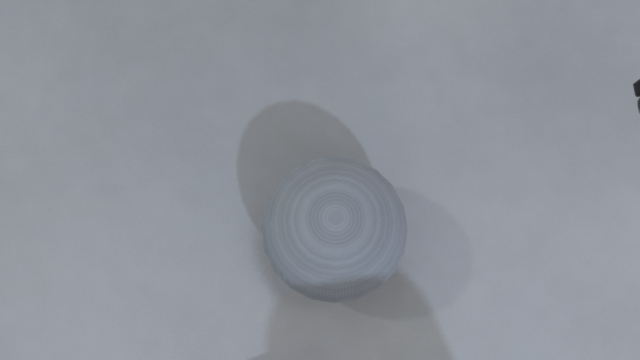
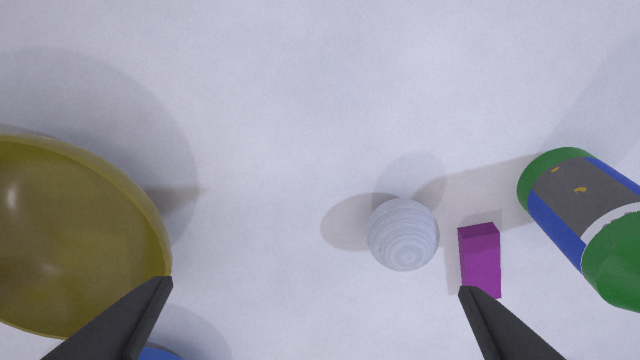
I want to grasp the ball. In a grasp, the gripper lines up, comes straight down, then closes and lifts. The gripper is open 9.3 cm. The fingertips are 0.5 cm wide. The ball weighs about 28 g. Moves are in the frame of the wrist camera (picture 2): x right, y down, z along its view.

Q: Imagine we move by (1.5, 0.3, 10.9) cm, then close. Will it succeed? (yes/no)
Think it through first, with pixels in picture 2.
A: Open fingertips: (265, 238) and (417, 243)
Their height above the table: 2.6 cm
Way in: a finger hits the ball at (424, 257).
Answer: no
